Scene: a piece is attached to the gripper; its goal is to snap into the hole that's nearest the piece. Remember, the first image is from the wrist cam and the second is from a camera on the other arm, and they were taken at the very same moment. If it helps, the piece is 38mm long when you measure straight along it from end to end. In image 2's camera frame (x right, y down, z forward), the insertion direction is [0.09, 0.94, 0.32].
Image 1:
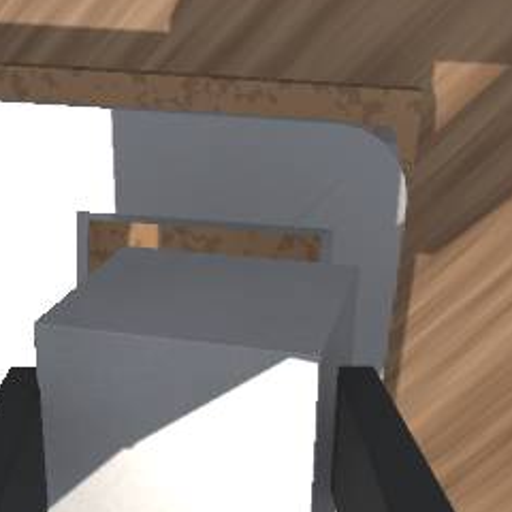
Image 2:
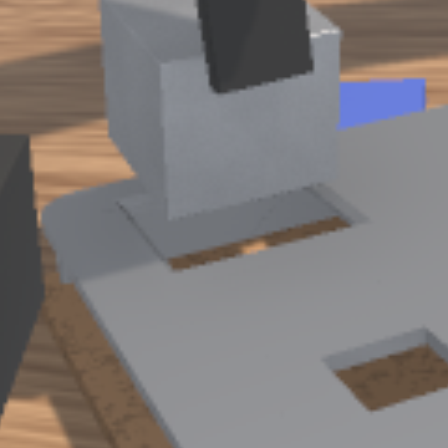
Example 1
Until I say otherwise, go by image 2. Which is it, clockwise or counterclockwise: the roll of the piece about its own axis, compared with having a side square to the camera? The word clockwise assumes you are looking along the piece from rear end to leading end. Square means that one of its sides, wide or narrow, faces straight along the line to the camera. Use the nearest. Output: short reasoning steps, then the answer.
Across its leading end, its midline runs from x=136, y=177 to x=298, y=139
Square to the camera, that would run from x=131, y=160 to x=306, y=155
So it's rolled about 22° counterclockwise
Final answer: Counterclockwise
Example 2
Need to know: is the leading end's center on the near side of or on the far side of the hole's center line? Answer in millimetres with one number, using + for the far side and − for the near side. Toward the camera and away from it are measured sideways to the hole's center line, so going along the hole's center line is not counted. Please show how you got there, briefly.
Image 2: leading end at x=219, y=158, hole at x=237, y=210
Image 1: leading end at x=236, y=364, hole at x=197, y=340
Let g be the gap along the axis, d the offset away from image 2's camera, and s the offset to the right in image 2
s ≈ -2.6 mm
In image 2 it looks 12.7 mm out along the axis: 0.92 g + 0.39 d = 12.7
In image 1 it looks 7.9 mm across the axis (right is positive): 0.99 d - 0.12 s = 7.9
Solving: g = 10.6 mm, d = 7.7 mm
Final answer: +7.7
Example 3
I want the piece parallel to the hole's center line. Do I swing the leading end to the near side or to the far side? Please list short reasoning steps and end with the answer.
If it were straight, the piece would be seen about 70° from end-on
It's seen about 60° from end-on
Its rear end leans 70 - 60 = 10° to the near side, so its leading end points to the far side
Final answer: Near side
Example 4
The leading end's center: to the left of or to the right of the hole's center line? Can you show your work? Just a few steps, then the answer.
Leading end at x=219, y=158, hole at x=237, y=210
Gap along the axis ≈ 10.6 mm
Pushed straight in, it lands at x=224, y=199
Its miss has a component of 11.1 px left
Scale that way ≈ 4.25 px/mm
Offset = 11.1 / 4.25 = 2.6 mm
Final answer: Left
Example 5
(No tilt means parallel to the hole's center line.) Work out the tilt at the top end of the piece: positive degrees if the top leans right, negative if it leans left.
+5°
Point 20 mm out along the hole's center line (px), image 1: x=186, y=383
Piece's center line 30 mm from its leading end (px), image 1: x=187, y=444
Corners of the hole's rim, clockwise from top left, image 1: x=86, y=222, x=321, y=239, x=300, y=449, x=85, y=430
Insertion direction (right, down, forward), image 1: [0.10, -0.38, 0.92]
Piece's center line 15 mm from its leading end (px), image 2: x=217, y=101
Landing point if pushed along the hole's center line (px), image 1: x=239, y=342
